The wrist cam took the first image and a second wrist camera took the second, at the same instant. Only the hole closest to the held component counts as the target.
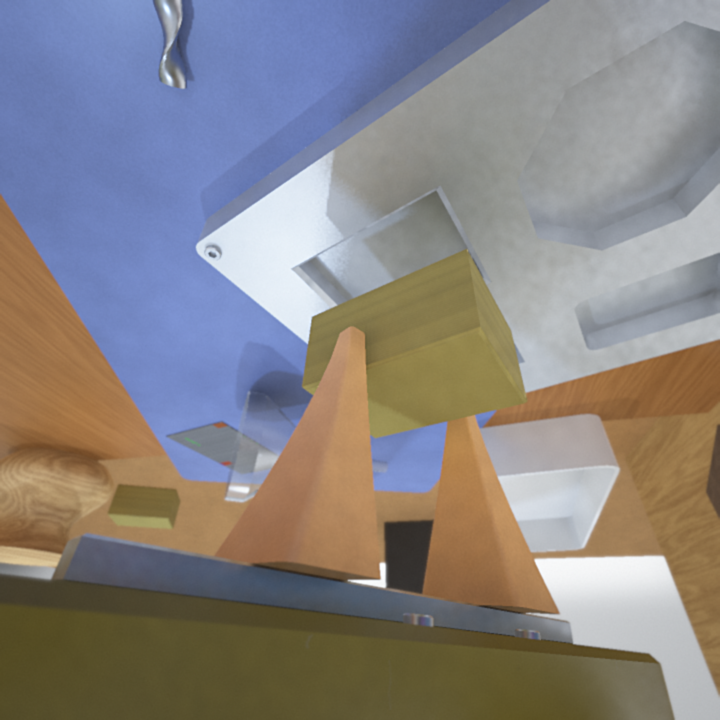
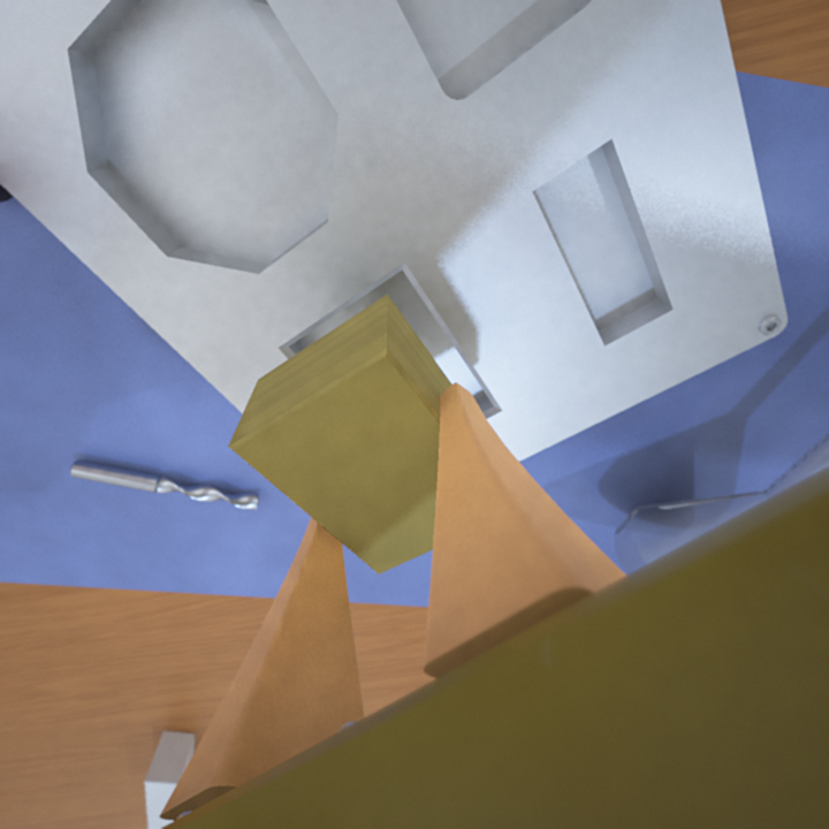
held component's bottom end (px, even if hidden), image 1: (412, 321)
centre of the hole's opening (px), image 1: (392, 275)

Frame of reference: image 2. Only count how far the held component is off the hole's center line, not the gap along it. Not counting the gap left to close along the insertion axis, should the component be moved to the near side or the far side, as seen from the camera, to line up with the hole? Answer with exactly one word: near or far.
far
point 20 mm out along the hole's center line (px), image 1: (394, 314)
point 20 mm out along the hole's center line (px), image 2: (395, 415)
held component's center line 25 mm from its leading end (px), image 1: (415, 385)
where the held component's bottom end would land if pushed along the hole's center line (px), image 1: (407, 269)
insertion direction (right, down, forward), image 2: [-0.03, -0.55, 0.83]
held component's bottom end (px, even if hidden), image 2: (383, 410)
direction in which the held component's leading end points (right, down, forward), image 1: [0.04, -0.82, 0.57]

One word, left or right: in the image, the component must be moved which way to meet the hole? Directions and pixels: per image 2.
right

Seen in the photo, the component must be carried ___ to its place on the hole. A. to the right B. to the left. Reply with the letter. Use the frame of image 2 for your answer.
A

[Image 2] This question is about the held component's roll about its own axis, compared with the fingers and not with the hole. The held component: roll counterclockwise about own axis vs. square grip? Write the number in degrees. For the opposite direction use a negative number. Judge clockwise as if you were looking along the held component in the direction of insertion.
-15
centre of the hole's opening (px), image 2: (396, 380)
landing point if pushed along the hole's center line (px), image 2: (385, 366)

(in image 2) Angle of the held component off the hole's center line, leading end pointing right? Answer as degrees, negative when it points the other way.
-1

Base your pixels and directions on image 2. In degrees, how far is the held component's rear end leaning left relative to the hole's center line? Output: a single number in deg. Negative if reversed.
-1
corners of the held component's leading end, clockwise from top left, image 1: (315, 315), (464, 250), (507, 327), (376, 370)
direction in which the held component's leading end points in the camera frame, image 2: [-0.04, -0.58, 0.82]
